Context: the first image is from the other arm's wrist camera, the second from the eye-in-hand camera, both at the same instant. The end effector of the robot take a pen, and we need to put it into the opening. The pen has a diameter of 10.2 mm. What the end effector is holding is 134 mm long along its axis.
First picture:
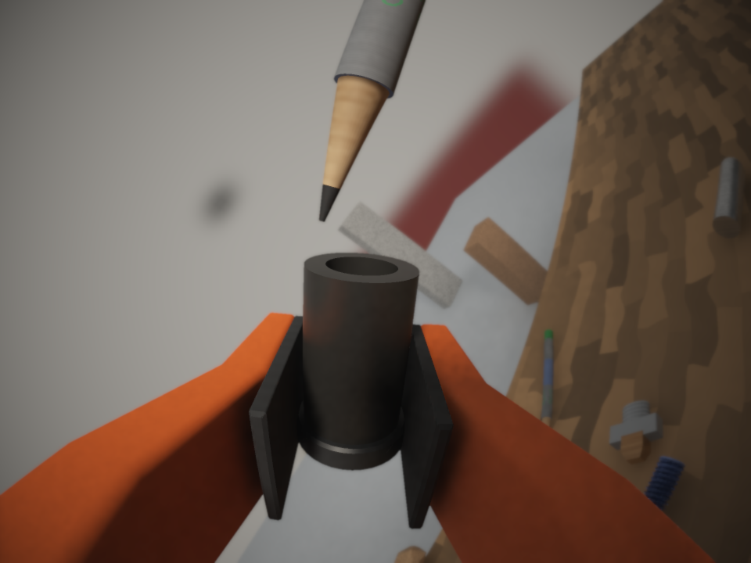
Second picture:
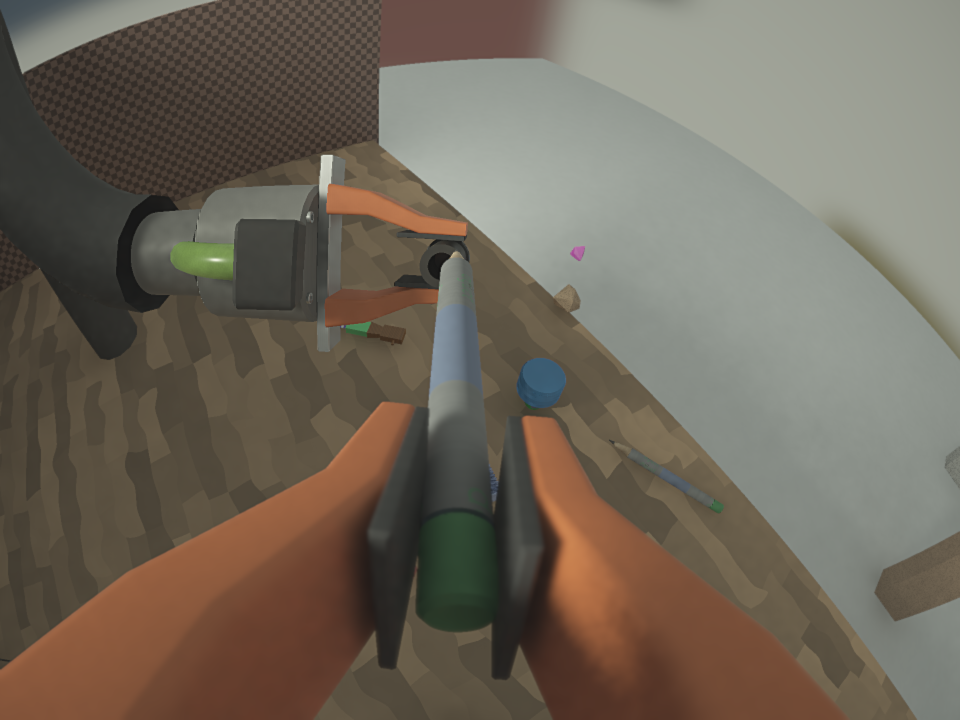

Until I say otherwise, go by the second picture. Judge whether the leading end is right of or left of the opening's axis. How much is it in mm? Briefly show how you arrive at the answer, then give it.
Leading end at (456, 250), opening at (441, 266)
Gap along the axis ≈ 5.4 mm
Pushed straight in, it lands at (457, 249)
Its miss has a component of 16.2 px right
Scale that way ≈ 2.6 px/mm
Offset = 16.2 / 2.6 = 6.2 mm
=> right, 6.2 mm

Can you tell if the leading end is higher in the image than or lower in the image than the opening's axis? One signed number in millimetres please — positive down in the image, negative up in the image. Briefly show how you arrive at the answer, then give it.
Leading end at (456, 250), opening at (441, 266)
Gap along the axis ≈ 5.4 mm
Pushed straight in, it lands at (457, 249)
Its miss has a component of 16.8 px up in the image
Scale that way ≈ 2.57 px/mm
Offset = 16.8 / 2.57 = 6.5 mm
=> -6.5

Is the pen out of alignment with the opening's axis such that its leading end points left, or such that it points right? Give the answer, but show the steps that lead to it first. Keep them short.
Leading end at (456, 250)
50 mm back along its center line: (456, 306)
If it were straight, that would be at (445, 267)
The difference has a component of 9.5 px right
At about 3.8 px/mm, that's 9.5 / 3.8 = 2.5 mm
Its back end leans asin(2.5 / 50) = 3° that way, so its leading end points left
=> left

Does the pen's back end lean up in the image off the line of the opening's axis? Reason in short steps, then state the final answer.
Leading end at (456, 250)
50 mm back along its center line: (456, 306)
If it were straight, that would be at (445, 267)
The difference has a component of 40.0 px down in the image
At about 3.74 px/mm, that's 40.0 / 3.74 = 10.7 mm
Its back end leans asin(10.7 / 50) = 12° that way, so its leading end points up in the image
=> no
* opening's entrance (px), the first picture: (361, 265)
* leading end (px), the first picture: (321, 221)
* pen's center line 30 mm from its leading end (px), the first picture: (375, 53)
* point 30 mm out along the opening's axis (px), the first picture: (379, 63)
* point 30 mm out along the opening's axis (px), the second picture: (433, 278)
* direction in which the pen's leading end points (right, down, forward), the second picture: [-0.05, -0.52, 0.85]
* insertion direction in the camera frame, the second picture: [0.00, -0.33, 0.94]
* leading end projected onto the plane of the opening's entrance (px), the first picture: (320, 253)

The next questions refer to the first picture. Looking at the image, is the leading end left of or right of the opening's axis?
left

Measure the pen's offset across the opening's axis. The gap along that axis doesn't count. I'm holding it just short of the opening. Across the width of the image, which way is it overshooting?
To the left.
